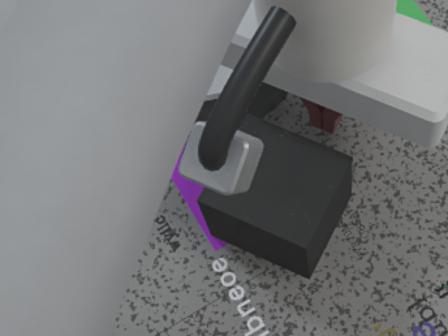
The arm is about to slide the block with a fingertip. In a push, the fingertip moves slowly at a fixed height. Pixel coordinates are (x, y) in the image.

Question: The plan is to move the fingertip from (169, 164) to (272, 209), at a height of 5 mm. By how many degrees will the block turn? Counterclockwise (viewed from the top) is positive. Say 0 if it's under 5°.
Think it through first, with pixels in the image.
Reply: In the image, it goes mostly right.
The center of mass is at (278, 197). Projected to the push's height, it's at (281, 212).
The push's line passes through the center of mass.
Pushing right, through the center of mass, slides it with almost no turn.
Answer: 0
